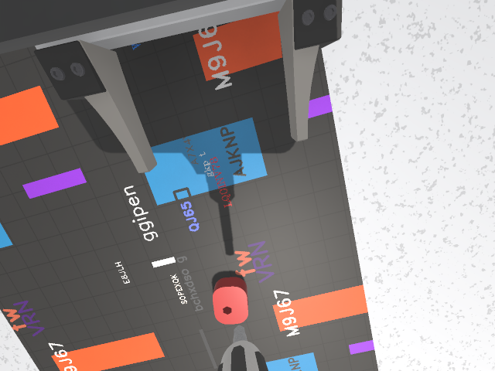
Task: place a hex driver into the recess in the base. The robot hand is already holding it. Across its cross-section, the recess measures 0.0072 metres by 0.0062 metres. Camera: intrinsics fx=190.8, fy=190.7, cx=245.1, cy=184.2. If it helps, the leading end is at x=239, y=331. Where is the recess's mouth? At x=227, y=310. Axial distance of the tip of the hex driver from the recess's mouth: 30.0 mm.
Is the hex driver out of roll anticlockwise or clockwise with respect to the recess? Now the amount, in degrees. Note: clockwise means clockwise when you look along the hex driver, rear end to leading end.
Unclear from this view: probably between 10° clockwise and 21° anticlockwise. I'd look again from closer, or from another side.
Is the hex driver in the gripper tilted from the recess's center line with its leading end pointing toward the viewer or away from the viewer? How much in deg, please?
away, 35°
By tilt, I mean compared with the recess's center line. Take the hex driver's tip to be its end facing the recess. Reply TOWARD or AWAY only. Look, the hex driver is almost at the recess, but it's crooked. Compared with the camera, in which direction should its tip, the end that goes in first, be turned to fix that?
TOWARD
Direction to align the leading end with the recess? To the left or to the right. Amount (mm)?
left, 8.6 mm
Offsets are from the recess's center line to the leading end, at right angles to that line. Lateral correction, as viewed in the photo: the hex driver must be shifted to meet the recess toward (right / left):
Left
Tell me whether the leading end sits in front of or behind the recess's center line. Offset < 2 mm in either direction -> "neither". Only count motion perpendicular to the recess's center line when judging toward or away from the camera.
in front
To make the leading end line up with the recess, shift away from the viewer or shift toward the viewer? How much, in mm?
away, 17.4 mm
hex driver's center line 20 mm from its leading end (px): x=240, y=346
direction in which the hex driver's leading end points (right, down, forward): [-0.06, 0.39, 0.92]
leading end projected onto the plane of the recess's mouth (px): x=241, y=290
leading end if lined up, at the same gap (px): x=221, y=355
